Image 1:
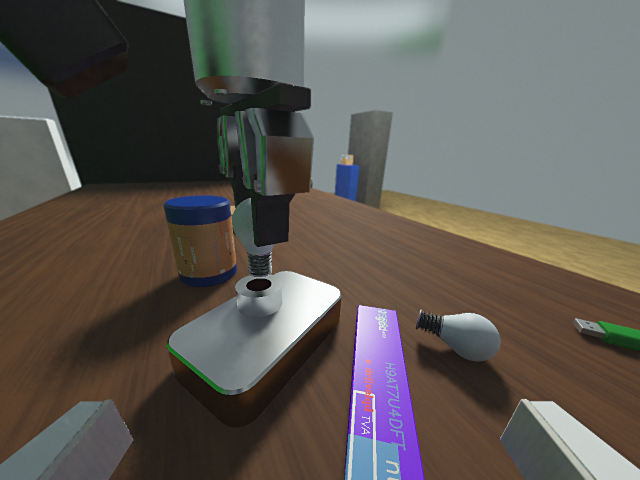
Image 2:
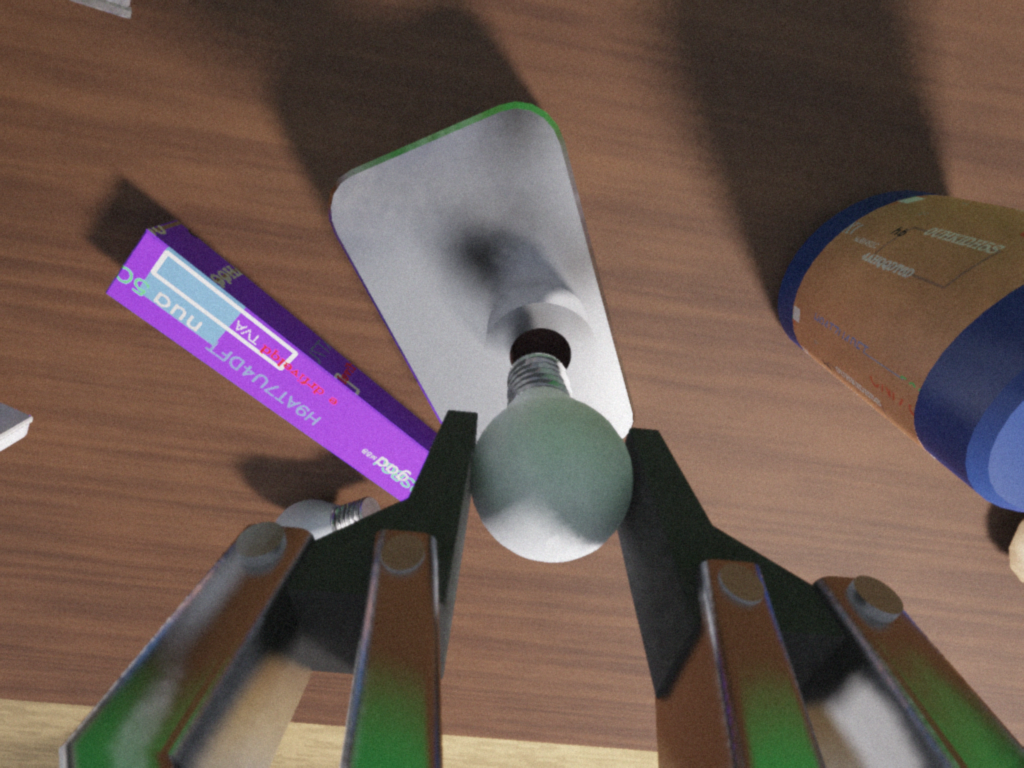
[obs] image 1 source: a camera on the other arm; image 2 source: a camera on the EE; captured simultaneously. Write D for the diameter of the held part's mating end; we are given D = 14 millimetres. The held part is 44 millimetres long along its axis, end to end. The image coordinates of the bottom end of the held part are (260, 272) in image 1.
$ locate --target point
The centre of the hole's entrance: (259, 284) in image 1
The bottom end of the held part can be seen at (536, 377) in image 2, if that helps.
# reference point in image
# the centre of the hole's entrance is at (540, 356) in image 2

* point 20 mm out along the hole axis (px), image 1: (257, 254)
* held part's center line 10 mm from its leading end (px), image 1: (259, 256)
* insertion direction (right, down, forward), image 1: [-0.04, 0.92, 0.39]
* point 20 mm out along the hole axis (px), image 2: (544, 402)
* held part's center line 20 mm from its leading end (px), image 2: (544, 434)
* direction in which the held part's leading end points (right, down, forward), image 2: [-0.03, -0.55, 0.83]
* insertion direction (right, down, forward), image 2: [0.01, -0.53, 0.85]
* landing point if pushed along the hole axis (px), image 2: (535, 359)
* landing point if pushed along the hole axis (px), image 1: (261, 284)
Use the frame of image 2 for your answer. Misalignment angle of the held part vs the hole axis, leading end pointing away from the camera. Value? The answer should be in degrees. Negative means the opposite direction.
-2
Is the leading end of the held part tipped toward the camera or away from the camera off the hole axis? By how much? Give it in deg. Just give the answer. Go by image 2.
2° toward
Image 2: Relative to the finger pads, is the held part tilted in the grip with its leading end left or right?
left
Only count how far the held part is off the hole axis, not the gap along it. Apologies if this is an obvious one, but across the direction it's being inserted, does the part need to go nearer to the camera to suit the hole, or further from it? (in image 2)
nearer
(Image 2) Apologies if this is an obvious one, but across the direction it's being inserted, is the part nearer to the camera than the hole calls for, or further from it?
further
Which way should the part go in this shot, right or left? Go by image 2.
It should go right.
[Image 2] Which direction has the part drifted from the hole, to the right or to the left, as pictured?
It has drifted to the left.
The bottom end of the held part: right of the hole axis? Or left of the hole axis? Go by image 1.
right
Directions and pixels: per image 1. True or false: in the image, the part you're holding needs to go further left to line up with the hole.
True
